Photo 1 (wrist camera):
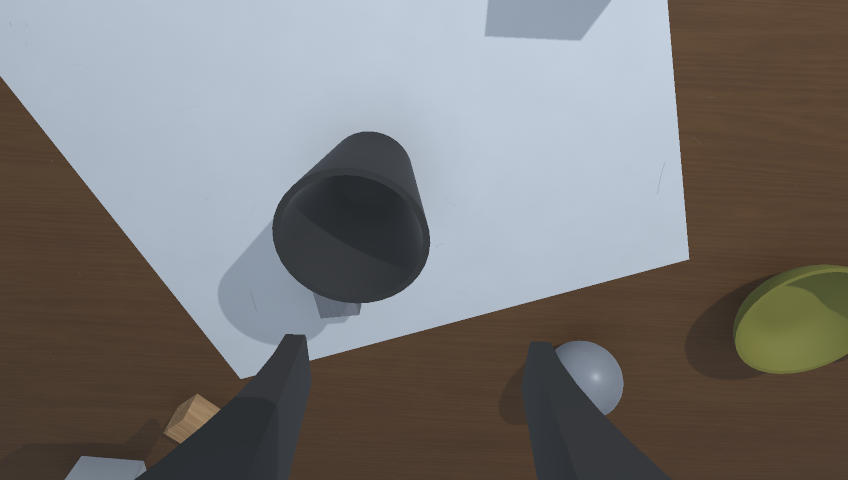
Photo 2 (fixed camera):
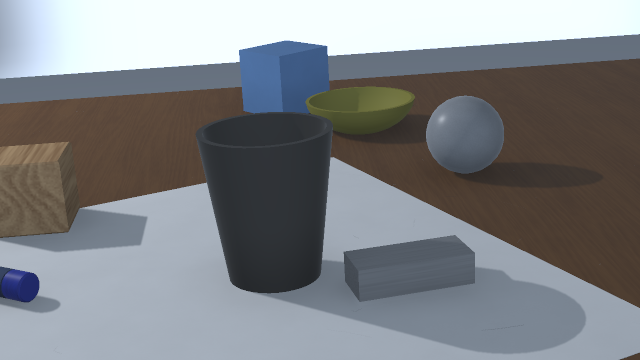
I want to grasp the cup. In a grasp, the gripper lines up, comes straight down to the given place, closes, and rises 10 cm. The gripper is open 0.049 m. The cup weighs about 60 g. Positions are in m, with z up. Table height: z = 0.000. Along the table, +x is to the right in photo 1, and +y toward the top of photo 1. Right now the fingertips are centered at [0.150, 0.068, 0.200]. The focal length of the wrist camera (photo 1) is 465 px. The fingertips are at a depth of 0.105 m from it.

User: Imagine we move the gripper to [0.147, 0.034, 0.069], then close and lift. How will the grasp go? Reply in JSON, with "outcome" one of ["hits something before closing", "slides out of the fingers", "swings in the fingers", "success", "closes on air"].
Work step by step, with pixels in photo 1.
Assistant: Open fingertips: [368, 216] and [465, 219]
Their height above the table: 0.069 m
Way in: clear.
The fingers overlap it by 0.017 m from their tips.
Width at the pads: 0.007 m
Once gripped, the pads press on it head-on.
Weight: about 60 g
Center of mass: [363, 199], 0.035 m horizontally from the middle of where it's gripped
The pads can hold that.
Answer: {"outcome": "success"}
